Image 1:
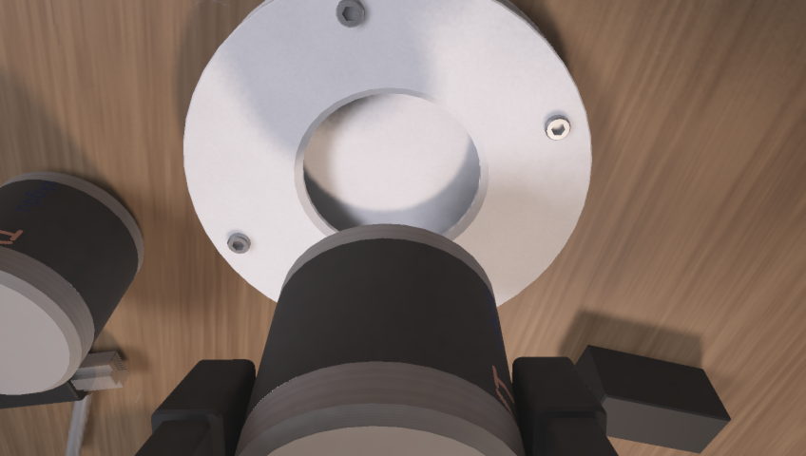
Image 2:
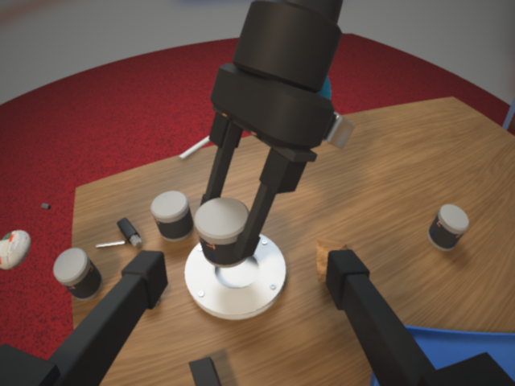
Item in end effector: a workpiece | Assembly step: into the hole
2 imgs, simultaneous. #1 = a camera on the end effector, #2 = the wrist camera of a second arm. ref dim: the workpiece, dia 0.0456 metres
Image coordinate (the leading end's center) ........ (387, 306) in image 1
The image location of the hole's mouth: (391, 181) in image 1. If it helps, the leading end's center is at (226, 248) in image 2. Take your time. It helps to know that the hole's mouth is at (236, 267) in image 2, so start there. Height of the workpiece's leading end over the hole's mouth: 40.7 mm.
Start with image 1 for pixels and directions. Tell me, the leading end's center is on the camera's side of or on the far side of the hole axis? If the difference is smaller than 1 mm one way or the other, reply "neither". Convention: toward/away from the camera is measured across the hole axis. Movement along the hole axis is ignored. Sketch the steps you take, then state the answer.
Image 1: leading end at (387, 306), hole at (391, 181)
Image 2: leading end at (226, 248), hole at (236, 267)
Let g be the gap along the axis, d the offset away from image 1's camera, and s the offset to the right in image 1
s ≈ 0.4 mm
In image 1 it looks 26.9 mm out along the axis: 0.49 g + 0.87 d = 26.9
In image 2 it looks 18.4 mm out along the axis: 0.53 g - 0.36 d - 0.77 s = 18.4
Solving: g = 40.7 mm, d = 8.0 mm
So: Far side

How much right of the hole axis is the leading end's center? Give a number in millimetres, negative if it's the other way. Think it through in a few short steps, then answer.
Leading end at (387, 306), hole at (391, 181)
Gap along the axis ≈ 40.7 mm
Pushed straight in, it lands at (391, 207)
Its miss has a component of 1.6 px right
Scale that way ≈ 3.71 px/mm
Offset = 1.6 / 3.71 = 0.4 mm
So: +0.4

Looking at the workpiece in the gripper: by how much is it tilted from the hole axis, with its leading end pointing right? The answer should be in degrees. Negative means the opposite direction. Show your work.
Leading end at (387, 306)
30 mm back along its center line: (383, 423)
If it were straight, that would be at (383, 423)
The difference has a component of 0.0 px left
At about 5.81 px/mm, that's 0.0 / 5.81 = 0.0 mm
Its tail end leans asin(0.0 / 30) = 0° that way
So: 0

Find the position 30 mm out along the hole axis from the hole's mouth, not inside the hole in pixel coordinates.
(388, 247)

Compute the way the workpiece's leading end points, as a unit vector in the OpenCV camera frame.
[0.01, -0.56, 0.83]

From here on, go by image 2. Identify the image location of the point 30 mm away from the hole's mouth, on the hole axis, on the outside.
(234, 251)

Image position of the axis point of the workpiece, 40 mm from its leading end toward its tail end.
(222, 220)

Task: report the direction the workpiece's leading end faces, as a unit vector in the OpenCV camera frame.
[0.02, 0.74, 0.67]

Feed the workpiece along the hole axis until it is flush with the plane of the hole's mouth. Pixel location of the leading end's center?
(230, 271)
